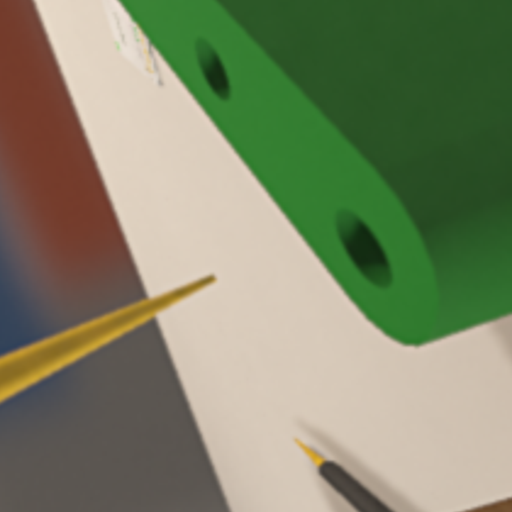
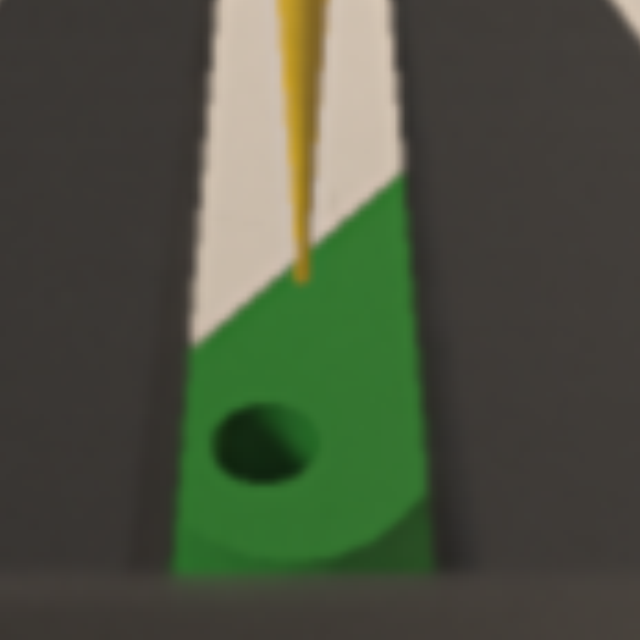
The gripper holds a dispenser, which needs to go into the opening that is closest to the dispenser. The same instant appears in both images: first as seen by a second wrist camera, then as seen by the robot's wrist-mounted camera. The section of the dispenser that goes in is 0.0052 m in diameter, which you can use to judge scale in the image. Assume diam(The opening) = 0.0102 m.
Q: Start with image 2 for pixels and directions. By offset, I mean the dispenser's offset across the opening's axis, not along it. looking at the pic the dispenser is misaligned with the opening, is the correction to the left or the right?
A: to the left

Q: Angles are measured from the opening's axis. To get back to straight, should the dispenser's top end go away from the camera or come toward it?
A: Away

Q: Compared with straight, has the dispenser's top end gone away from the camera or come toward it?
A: Toward
